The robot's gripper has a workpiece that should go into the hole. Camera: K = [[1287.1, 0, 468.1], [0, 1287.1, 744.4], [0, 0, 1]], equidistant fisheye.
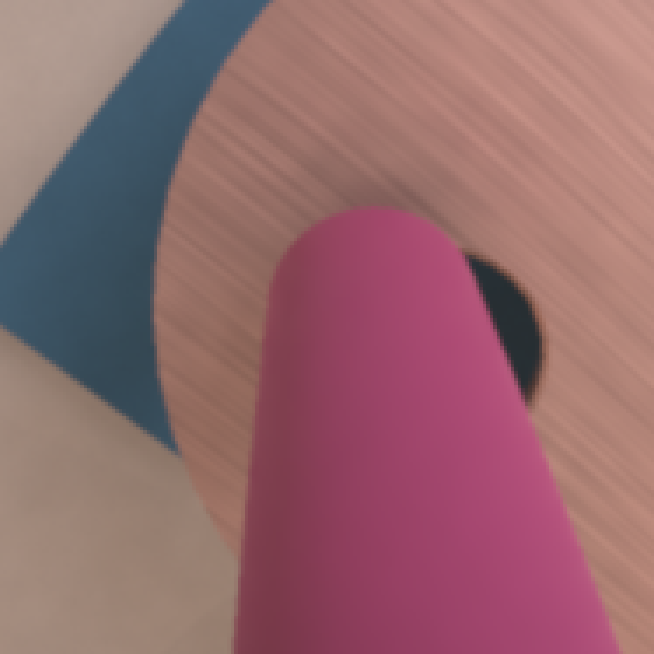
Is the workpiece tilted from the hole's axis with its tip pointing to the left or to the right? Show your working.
Tip at [372, 307]
50 mm back along its center line: [399, 501]
If it were straight, that would be at [342, 488]
The difference has a component of 56.8 px to the right
At about 13.16 px/mm, that's 56.8 / 13.16 = 4.3 mm
Its back end leans asin(4.3 / 50) = 5° that way, so its tip points to the left
Final answer: Left

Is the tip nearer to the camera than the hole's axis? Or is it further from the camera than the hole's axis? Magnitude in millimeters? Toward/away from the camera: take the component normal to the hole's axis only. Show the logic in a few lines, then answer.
Tip at [372, 307], hole at [431, 357]
Gap along the axis ≈ 16.8 mm
Pushed straight in, it lands at [378, 270]
Its miss has a component of 83.0 px nearer to the camera
Scale that way ≈ 7.59 px/mm
Offset = 83.0 / 7.59 = 10.9 mm
Final answer: 10.9 mm nearer

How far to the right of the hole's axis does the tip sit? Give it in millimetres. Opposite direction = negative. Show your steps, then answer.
Tip at [372, 307], hole at [431, 357]
Gap along the axis ≈ 16.8 mm
Pushed straight in, it lands at [378, 270]
Its miss has a component of 60.1 px to the left
Scale that way ≈ 8.05 px/mm
Offset = 60.1 / 8.05 = 7.5 mm
Final answer: -7.5

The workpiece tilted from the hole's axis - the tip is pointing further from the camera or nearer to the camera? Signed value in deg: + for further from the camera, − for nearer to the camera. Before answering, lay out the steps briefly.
If it were straight, the workpiece would be seen about 16° from end-on
It's seen about 17° from end-on
Its back end leans 17 - 16 = 1° further from the camera, so its tip points nearer to the camera
Final answer: -1
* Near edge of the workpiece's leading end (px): [379, 207]
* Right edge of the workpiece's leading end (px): [475, 312]
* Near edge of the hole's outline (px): [441, 250]
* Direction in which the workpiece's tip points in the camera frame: [-0.11, -0.60, 0.80]
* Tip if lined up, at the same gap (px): [431, 403]
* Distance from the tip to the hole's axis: 13.2 mm
